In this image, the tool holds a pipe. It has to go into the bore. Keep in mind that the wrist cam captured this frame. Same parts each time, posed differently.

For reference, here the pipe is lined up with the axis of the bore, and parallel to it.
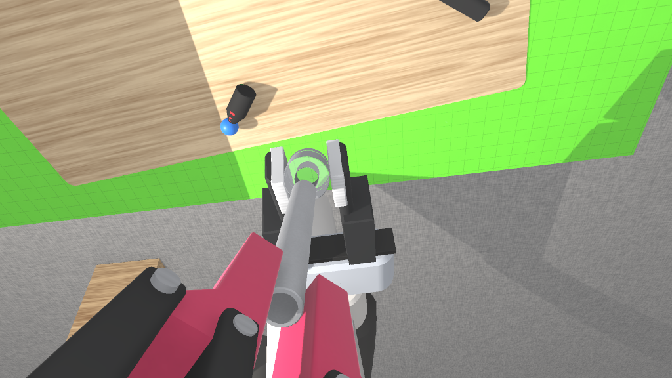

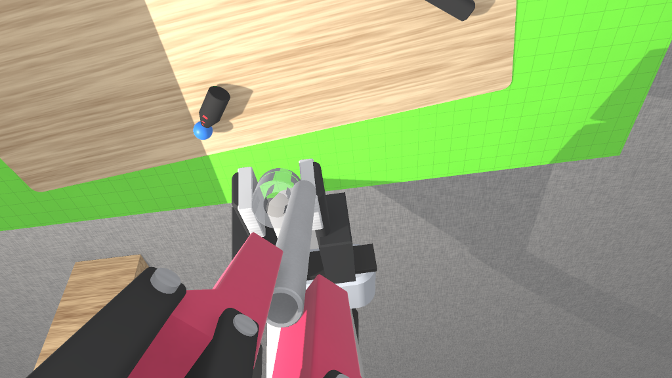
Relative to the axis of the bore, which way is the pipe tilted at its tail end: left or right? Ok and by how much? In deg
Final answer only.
2 deg left
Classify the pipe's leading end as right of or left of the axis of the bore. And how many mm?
11.3 mm right
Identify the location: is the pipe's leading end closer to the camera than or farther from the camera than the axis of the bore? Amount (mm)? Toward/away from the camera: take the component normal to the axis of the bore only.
8.4 mm closer
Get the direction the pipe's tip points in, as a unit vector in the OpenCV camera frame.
[-0.01, -0.27, 0.96]

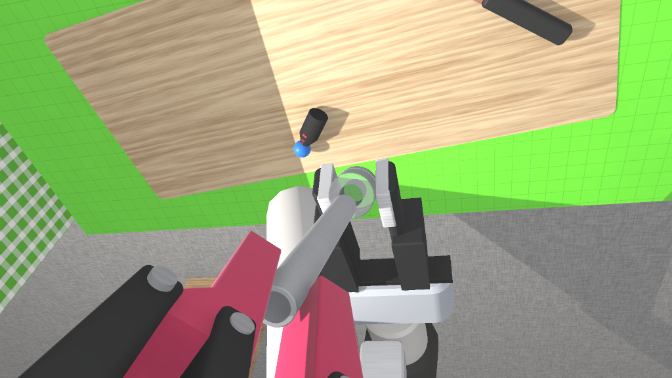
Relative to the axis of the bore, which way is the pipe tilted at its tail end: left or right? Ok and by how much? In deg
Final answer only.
0 deg
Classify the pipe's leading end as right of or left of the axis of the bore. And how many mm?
0.5 mm right
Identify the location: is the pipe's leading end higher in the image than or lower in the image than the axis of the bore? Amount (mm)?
0.2 mm higher
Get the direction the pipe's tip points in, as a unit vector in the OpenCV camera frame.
[0.18, -0.20, 0.96]

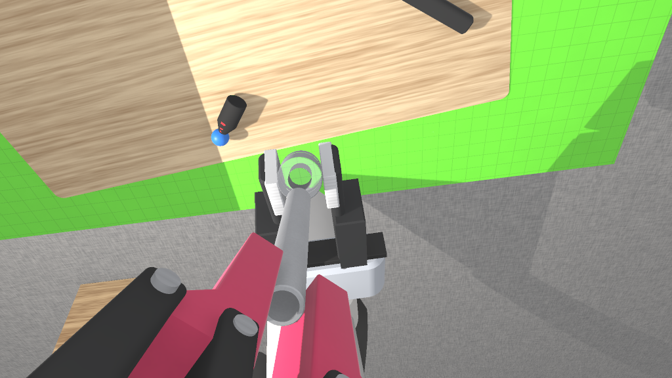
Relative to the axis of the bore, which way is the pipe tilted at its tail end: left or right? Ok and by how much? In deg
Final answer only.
0 deg
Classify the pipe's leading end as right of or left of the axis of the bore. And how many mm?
0.4 mm right
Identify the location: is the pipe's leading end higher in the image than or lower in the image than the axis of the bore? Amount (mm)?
3.2 mm lower
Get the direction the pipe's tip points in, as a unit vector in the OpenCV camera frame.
[-0.04, -0.23, 0.97]

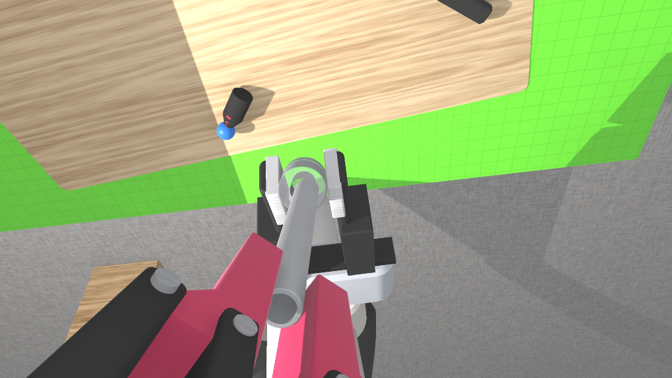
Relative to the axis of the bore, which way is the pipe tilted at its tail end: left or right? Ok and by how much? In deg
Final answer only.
1 deg left
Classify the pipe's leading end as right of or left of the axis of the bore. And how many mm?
2.0 mm right
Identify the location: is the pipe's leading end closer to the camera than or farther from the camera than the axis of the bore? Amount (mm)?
4.1 mm closer
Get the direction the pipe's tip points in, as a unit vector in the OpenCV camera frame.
[0.00, -0.28, 0.96]
